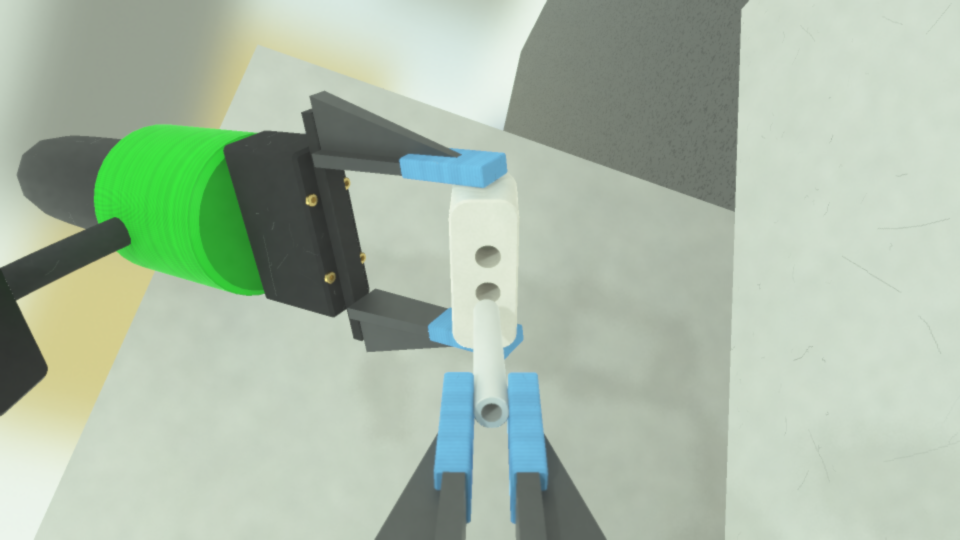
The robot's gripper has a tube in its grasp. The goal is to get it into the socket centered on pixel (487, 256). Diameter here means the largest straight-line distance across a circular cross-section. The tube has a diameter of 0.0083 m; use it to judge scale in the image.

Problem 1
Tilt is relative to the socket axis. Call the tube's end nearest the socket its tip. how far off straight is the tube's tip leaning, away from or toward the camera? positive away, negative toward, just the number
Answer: +14°
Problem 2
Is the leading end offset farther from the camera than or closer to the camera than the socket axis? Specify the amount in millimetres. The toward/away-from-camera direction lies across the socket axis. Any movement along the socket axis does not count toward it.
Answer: Farther, 14.3 mm
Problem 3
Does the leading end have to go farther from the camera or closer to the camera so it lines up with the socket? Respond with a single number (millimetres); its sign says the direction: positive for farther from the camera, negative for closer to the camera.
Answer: -14.3
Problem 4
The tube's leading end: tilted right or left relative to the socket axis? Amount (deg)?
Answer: Left, 1°
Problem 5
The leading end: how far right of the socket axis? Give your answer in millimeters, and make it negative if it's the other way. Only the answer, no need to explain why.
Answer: -0.3
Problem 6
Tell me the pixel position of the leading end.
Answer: (486, 311)
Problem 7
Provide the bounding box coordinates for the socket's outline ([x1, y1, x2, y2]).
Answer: [474, 245, 500, 268]
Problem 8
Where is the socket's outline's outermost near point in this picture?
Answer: (488, 245)
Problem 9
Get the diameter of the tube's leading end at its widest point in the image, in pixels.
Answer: 26 px
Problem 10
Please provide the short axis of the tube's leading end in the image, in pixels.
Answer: 24 px
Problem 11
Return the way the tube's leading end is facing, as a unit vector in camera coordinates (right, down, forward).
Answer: [-0.01, -0.30, 0.96]
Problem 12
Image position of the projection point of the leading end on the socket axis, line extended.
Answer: (487, 273)
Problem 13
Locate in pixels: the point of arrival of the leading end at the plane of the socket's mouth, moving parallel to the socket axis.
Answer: (486, 293)
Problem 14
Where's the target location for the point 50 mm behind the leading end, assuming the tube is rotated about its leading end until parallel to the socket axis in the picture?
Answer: (485, 420)
